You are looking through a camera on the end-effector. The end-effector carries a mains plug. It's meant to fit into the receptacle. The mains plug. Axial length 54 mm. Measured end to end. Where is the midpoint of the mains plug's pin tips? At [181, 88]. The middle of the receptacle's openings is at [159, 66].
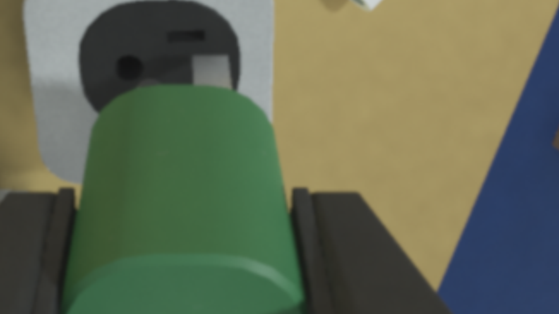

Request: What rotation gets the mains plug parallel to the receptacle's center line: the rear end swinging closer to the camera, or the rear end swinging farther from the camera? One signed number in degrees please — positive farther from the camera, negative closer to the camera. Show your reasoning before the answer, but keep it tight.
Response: Tip at [181, 88]
30 mm back along its center line: [182, 199]
If it were straight, that would be at [187, 195]
The difference has a component of 3.6 px farther from the camera
At about 5.38 px/mm, that's 3.6 / 5.38 = 0.7 mm
Its rear end leans asin(0.7 / 30) = 1° that way, so its tip points closer to the camera
Answer: -1

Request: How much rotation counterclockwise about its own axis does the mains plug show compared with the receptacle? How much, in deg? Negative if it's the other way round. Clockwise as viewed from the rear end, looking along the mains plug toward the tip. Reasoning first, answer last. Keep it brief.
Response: Across its tip, its midline runs from [137, 88] to [226, 88]
Matched to the receptacle, that would run from [137, 89] to [226, 87]
So it's rolled about 2° clockwise
Answer: -2

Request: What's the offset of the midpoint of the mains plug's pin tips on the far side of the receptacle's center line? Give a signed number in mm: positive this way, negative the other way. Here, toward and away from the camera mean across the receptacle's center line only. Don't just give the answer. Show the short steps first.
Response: Tip at [181, 88], receptacle at [159, 66]
Gap along the axis ≈ 5.4 mm
Pushed straight in, it lands at [181, 73]
Its miss has a component of 6.9 px farther from the camera
Scale that way ≈ 4.55 px/mm
Offset = 6.9 / 4.55 = 1.5 mm
Answer: 1.5

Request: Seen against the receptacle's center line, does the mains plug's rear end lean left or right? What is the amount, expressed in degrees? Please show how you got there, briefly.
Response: Tip at [181, 88]
30 mm back along its center line: [182, 199]
If it were straight, that would be at [187, 195]
The difference has a component of 4.4 px left
At about 6.68 px/mm, that's 4.4 / 6.68 = 0.7 mm
Its rear end leans asin(0.7 / 30) = 1° that way, so its tip points right
Answer: Left, 1°

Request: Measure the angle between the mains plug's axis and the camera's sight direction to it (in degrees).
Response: 33°

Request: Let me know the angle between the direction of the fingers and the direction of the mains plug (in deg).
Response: 1°
